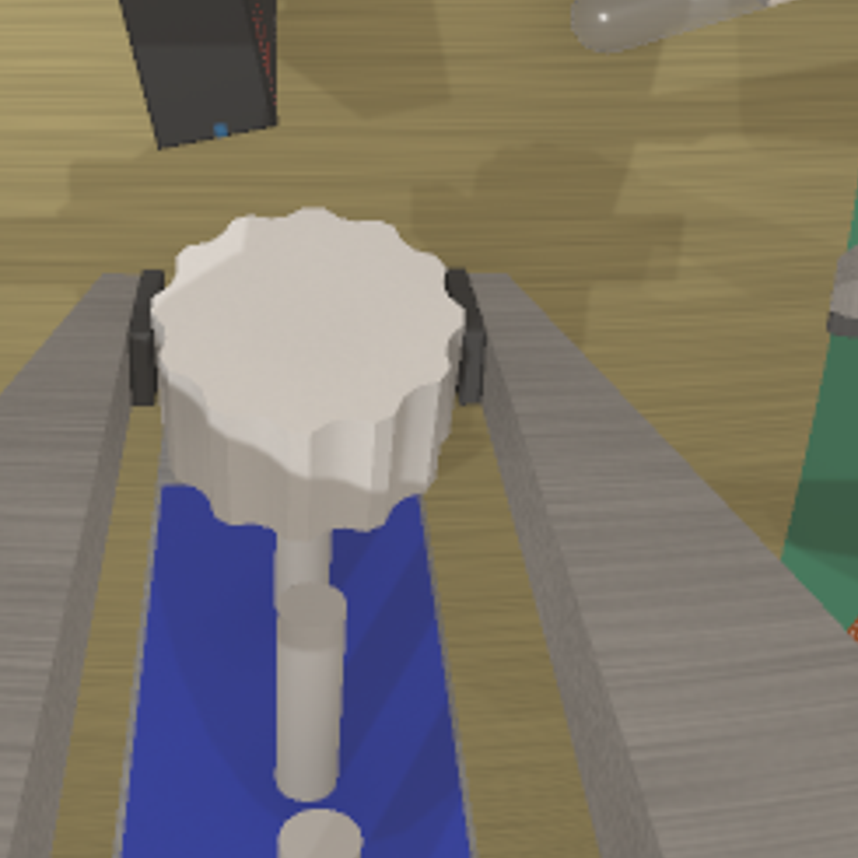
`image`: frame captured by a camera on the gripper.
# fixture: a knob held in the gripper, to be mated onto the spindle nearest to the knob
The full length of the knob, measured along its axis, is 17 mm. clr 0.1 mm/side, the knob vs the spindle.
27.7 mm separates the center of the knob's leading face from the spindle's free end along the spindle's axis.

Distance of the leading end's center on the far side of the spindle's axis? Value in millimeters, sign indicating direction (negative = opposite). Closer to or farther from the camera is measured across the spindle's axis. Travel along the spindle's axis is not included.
-1.7
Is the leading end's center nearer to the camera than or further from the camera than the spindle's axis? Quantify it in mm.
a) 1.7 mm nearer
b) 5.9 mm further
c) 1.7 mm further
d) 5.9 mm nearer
a
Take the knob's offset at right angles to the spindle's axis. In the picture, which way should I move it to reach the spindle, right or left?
right
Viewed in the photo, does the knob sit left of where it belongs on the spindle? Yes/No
Yes
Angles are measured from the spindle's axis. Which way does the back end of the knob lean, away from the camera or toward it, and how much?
Toward the camera, 16 degrees.
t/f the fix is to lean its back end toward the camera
false
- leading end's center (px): (305, 424)
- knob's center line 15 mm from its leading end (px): (307, 328)
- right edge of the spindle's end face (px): (346, 605)
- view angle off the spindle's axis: 47°
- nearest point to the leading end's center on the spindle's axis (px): (317, 415)
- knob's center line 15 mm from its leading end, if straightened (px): (308, 302)
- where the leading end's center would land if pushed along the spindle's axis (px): (301, 614)
